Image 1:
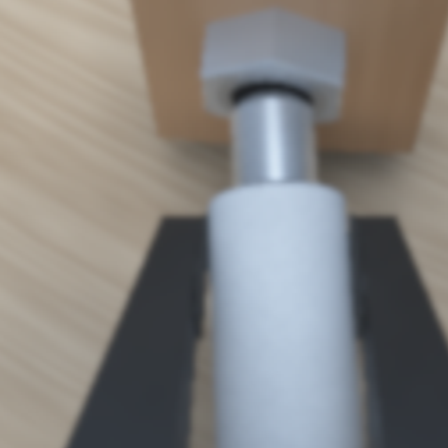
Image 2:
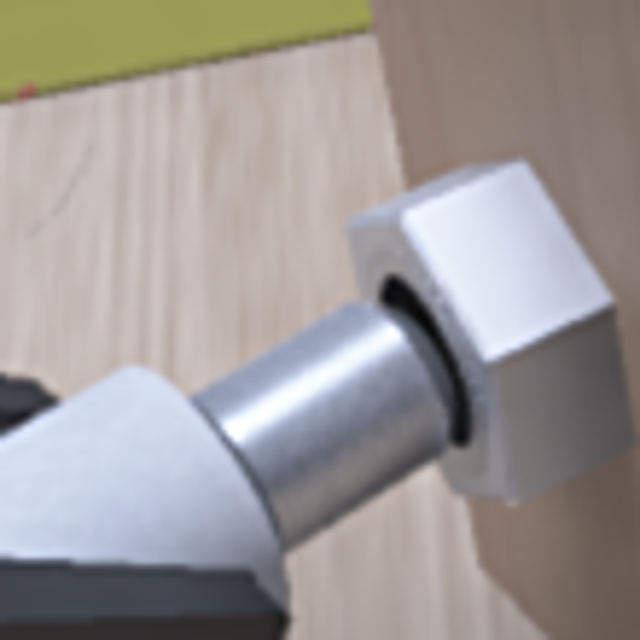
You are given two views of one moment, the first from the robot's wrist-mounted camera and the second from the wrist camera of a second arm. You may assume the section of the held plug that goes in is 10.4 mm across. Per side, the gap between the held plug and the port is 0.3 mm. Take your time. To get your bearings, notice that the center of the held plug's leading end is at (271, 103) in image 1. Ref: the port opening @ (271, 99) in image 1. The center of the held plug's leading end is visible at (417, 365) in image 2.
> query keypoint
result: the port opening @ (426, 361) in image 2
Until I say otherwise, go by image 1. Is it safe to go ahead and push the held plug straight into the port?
Not yet. Tilt the held plug's rear end 7° left and 3° towards the camera, pivoting on its tip. Then slide it straight in.
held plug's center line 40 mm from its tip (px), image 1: (288, 410)
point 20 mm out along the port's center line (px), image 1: (259, 243)
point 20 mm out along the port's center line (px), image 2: (90, 519)
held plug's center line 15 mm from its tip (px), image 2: (186, 508)
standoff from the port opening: 0.6 mm
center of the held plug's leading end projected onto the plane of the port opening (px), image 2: (426, 361)
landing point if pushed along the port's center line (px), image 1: (271, 99)

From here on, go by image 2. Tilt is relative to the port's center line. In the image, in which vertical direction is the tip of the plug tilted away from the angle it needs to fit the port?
Up
